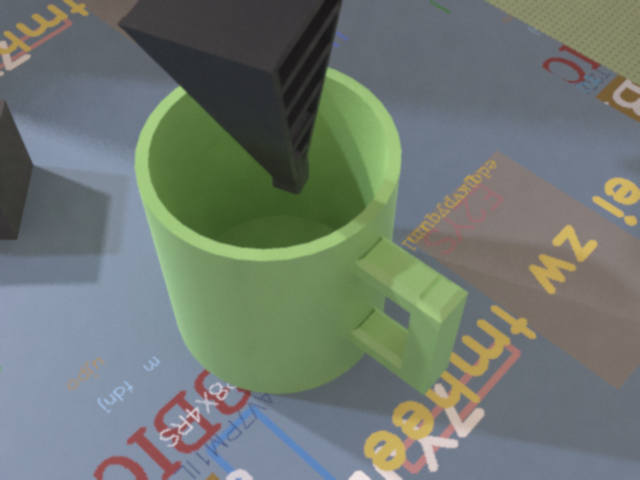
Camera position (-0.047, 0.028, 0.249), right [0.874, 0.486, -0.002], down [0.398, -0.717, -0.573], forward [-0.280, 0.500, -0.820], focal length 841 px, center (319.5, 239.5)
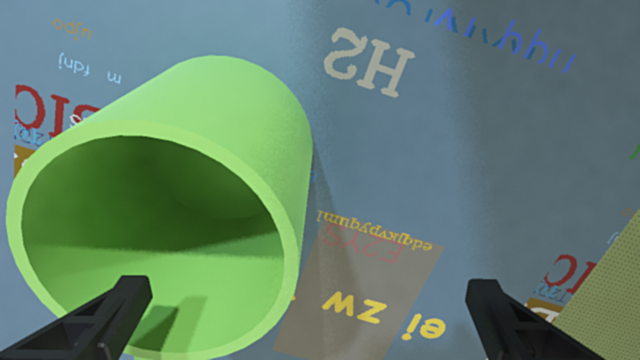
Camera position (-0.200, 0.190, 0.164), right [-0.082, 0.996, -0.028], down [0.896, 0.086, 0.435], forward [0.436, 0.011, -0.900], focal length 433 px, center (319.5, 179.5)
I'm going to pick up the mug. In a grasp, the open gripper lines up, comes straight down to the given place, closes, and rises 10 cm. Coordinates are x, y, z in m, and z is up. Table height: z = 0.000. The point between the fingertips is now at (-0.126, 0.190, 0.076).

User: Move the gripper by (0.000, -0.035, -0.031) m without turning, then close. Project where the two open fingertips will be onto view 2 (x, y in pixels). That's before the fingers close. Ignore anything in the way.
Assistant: (81, 215) and (331, 217)

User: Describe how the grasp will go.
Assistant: It's held firmly, and lifts cleanly.

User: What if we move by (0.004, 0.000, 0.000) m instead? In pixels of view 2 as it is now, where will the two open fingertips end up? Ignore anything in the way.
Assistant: (153, 297) and (462, 301)

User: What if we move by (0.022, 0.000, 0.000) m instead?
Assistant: (159, 348) and (447, 353)
